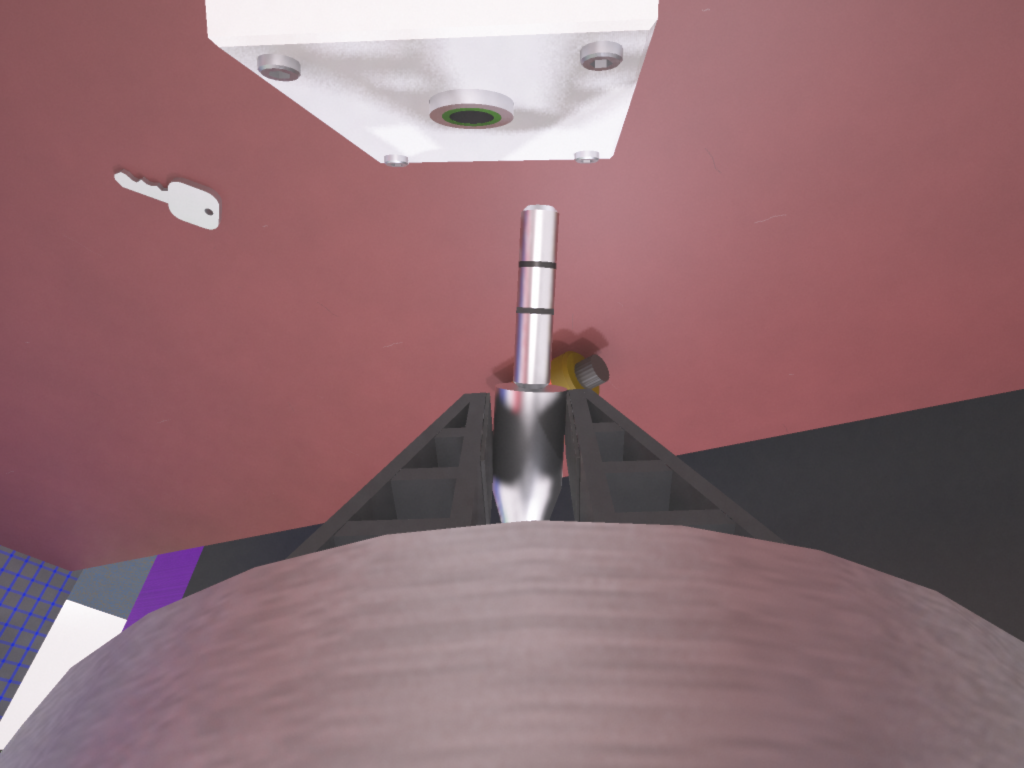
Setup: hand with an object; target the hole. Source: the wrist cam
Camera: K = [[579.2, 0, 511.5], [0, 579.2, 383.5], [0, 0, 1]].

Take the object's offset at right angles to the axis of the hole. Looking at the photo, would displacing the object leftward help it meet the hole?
Yes
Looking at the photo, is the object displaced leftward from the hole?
No
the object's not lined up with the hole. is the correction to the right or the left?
to the left
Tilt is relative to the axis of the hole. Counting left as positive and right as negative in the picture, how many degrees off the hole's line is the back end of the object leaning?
2.6°
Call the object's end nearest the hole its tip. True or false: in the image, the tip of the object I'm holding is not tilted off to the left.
True
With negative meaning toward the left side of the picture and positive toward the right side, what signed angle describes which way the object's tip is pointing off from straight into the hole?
+2.6°
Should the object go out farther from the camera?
No
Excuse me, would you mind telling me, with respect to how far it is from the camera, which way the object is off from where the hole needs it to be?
Too far from the camera
